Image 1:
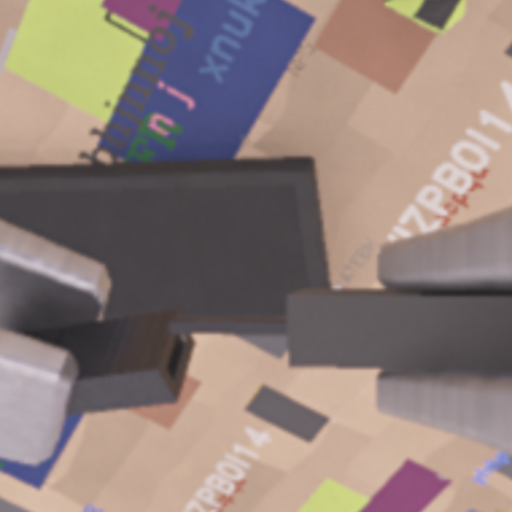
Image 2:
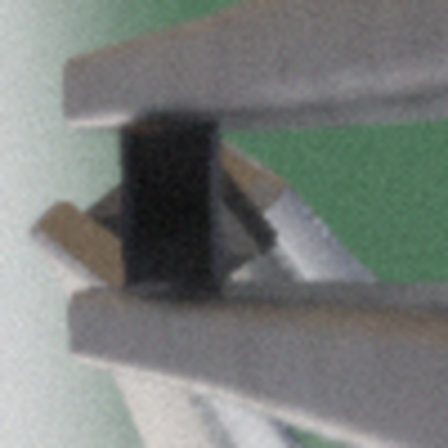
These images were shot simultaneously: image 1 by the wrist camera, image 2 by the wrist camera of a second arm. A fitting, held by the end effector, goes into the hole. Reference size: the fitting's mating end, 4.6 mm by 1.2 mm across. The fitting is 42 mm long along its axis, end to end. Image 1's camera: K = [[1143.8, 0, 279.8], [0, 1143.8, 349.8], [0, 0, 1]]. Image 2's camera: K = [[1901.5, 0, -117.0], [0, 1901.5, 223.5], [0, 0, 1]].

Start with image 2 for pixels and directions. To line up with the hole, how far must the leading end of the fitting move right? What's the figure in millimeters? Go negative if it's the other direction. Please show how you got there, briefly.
Leading end at (249, 220), hole at (169, 207)
Gap along the axis ≈ 2.2 mm
Pushed straight in, it lands at (250, 220)
Its miss has a component of 81.1 px right
Scale that way ≈ 16.84 px/mm
Offset = 81.1 / 16.84 = 4.8 mm
Answer: -4.8

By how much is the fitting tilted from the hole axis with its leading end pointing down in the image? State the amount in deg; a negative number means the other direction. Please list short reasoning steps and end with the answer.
Leading end at (249, 220)
10 mm back along its center line: (214, 223)
If it were straight, that would be at (242, 219)
The difference has a component of 3.5 px down in the image
At about 15.06 px/mm, that's 3.5 / 15.06 = 0.2 mm
Its rear end leans asin(0.2 / 10) = 1° that way, so its leading end points up in the image
Answer: -1

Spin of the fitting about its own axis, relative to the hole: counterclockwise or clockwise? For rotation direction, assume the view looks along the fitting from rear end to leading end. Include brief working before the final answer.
Across its leading end, its midline runs from (228, 195) to (270, 245)
Matched to the hole, that would run from (248, 187) to (250, 253)
So it's rolled about 39° clockwise
Answer: clockwise

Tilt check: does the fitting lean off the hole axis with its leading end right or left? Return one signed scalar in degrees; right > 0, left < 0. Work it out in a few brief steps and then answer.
Leading end at (249, 220)
10 mm back along its center line: (214, 223)
If it were straight, that would be at (242, 219)
The difference has a component of 28.1 px left
At about 15.29 px/mm, that's 28.1 / 15.29 = 1.8 mm
Its rear end leans asin(1.8 / 10) = 10° that way, so its leading end points right
Answer: +10

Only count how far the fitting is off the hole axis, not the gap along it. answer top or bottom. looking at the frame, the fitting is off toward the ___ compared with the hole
bottom

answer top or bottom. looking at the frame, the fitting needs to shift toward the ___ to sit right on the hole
top
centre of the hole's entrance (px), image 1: (177, 355)
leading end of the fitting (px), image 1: (175, 324)
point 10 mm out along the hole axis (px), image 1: (271, 342)
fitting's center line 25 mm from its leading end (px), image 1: (442, 328)
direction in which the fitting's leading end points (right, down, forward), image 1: [-0.97, -0.02, 0.25]
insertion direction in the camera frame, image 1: [-0.92, 0.12, 0.36]
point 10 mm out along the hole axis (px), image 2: (169, 208)
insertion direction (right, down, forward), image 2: [-0.15, 0.01, -0.99]
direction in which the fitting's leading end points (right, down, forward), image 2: [0.04, -0.01, -1.00]
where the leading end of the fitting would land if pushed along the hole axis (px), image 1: (155, 327)

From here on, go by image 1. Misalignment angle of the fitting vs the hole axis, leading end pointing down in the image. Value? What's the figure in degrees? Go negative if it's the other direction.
-9

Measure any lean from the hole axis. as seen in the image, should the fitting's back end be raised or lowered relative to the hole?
it should be raised.
